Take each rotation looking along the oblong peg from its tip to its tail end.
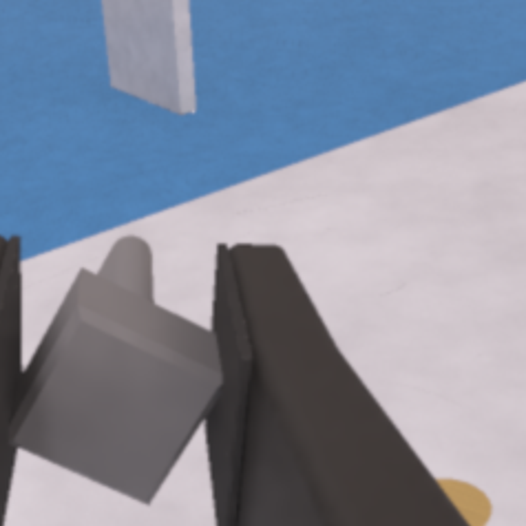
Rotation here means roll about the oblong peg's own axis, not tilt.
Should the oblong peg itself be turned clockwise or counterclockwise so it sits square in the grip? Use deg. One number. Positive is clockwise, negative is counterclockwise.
26

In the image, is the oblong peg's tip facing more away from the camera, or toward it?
away
